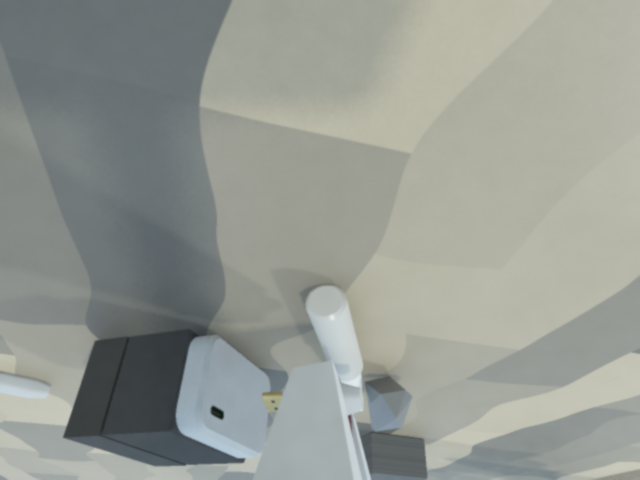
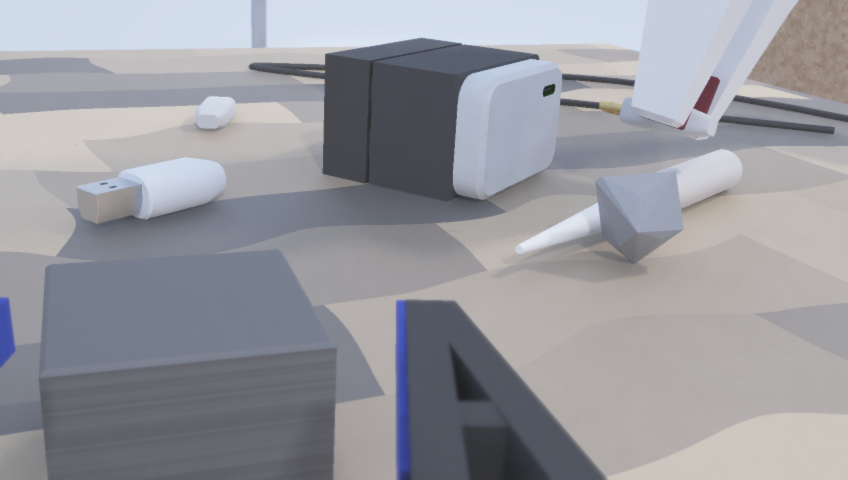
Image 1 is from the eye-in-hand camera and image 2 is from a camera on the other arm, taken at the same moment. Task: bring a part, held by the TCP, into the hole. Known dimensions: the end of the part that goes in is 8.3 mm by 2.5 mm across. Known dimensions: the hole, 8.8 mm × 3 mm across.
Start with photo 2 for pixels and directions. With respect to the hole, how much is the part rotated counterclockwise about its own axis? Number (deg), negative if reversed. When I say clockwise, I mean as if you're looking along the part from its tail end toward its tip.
-18
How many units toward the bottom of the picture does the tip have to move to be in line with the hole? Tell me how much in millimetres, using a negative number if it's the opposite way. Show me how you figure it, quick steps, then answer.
Tip at (604, 106), hole at (549, 90)
Gap along the axis ≈ 16.9 mm
Pushed straight in, it lands at (548, 97)
Its miss has a component of 7.5 px toward the bottom of the picture
Scale that way ≈ 3.58 px/mm
Offset = 7.5 / 3.58 = 2.1 mm
So: -2.1
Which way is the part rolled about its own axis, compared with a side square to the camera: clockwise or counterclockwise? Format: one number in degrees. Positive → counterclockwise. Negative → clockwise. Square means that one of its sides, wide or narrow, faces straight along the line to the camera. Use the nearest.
-6
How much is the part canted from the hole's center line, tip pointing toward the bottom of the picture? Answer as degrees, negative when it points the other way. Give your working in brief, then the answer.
Tip at (604, 106)
30 mm back along its center line: (709, 126)
If it were straight, that would be at (713, 124)
The difference has a component of 2.3 px toward the bottom of the picture
At about 3.91 px/mm, that's 2.3 / 3.91 = 0.6 mm
Its tail end leans asin(0.6 / 30) = 1° that way, so its tip points toward the top of the picture
So: -1
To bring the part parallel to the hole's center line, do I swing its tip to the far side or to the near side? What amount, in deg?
Near side, 6 deg
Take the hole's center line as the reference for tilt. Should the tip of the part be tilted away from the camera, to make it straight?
No
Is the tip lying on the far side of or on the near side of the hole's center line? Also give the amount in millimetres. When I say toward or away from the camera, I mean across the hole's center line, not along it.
Far side, 0.6 mm
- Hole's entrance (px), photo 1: (217, 412)
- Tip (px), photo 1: (265, 402)
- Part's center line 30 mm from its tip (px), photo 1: (359, 398)
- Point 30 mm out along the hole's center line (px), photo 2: (651, 106)
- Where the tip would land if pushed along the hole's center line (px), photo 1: (218, 405)
